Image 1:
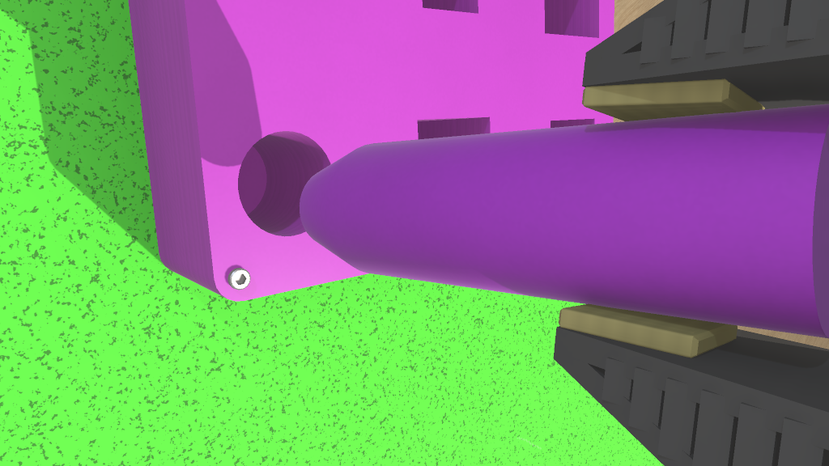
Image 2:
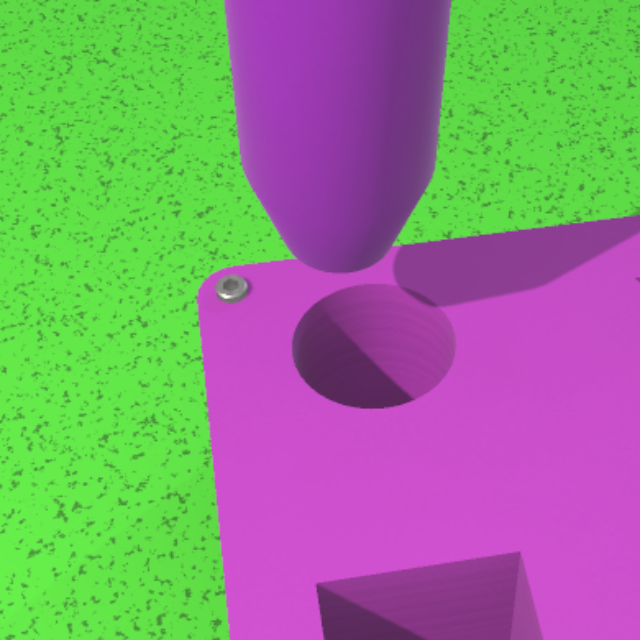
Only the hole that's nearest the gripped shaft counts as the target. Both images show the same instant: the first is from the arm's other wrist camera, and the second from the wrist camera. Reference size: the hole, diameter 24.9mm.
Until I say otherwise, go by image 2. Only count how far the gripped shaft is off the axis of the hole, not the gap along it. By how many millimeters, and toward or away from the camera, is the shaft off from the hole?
2 mm away from the camera.

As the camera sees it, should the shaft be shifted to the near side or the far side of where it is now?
the near side

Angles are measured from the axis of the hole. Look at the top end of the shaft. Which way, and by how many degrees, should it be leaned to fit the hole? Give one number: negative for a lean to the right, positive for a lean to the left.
+3.0°

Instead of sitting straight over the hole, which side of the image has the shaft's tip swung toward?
Left

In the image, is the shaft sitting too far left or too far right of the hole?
Left

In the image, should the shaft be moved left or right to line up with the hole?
Right

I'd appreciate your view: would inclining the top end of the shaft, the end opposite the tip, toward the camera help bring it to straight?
No
